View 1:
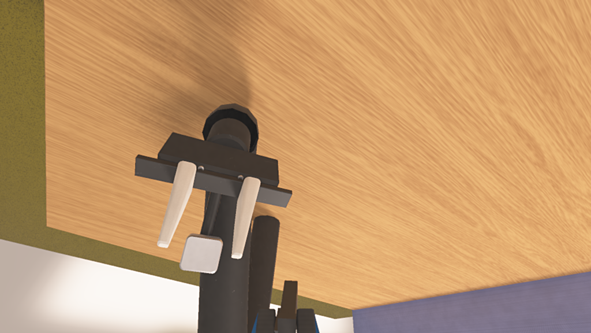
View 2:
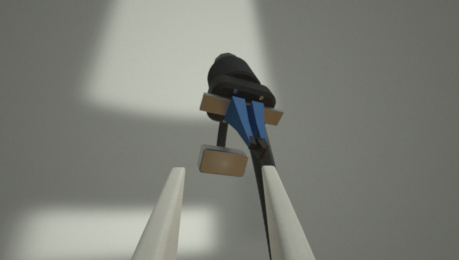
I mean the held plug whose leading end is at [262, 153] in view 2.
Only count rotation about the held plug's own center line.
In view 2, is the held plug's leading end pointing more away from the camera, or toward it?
Toward
